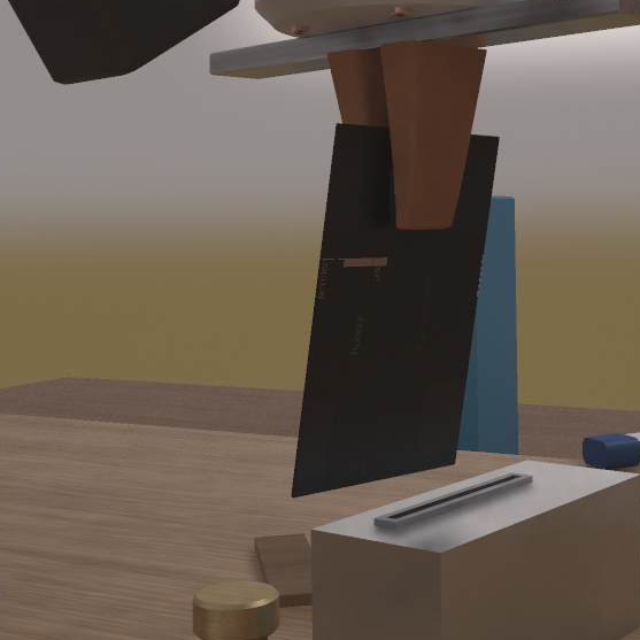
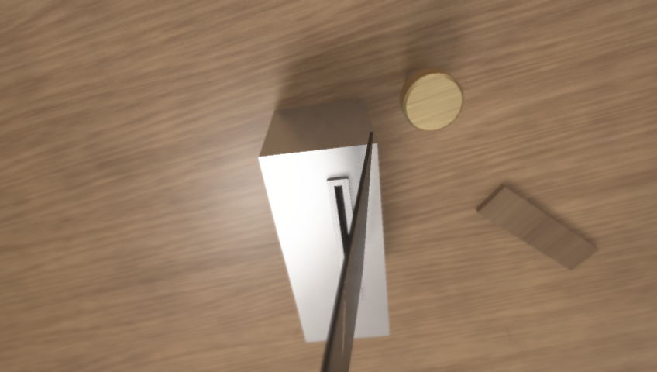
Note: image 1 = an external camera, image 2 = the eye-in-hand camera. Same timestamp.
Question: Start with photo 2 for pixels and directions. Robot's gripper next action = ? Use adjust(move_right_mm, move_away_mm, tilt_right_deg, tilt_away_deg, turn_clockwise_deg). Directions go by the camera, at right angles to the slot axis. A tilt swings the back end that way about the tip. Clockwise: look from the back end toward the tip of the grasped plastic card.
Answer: adjust(-8.1, 22.4, 11, 0, -7)
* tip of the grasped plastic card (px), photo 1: [378, 480]
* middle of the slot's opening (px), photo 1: [459, 495]
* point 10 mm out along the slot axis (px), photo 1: [458, 456]
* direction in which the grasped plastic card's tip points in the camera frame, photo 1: [-0.13, 0.99, 0.11]
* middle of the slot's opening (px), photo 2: [346, 249]
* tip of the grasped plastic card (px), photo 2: [366, 209]
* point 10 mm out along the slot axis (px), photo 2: [348, 269]
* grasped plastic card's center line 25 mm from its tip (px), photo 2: [357, 265]
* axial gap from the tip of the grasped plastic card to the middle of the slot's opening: 7.1 mm
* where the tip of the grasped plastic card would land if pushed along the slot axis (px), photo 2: [364, 197]
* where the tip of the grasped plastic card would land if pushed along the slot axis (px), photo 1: [378, 509]
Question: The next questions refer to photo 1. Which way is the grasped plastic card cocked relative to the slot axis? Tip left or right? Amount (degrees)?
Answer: 8° left
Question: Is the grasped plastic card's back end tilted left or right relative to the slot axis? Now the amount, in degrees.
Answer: 8° right
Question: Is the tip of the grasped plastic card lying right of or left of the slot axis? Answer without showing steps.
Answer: left
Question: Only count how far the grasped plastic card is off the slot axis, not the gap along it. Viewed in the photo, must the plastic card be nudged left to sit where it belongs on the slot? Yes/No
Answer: No
